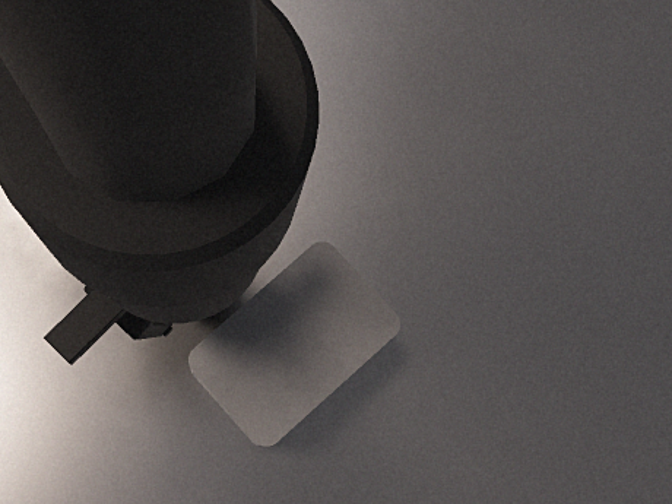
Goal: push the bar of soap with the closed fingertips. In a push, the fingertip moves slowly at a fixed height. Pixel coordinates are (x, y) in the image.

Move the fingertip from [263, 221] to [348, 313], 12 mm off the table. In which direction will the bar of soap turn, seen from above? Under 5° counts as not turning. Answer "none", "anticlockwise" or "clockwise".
clockwise
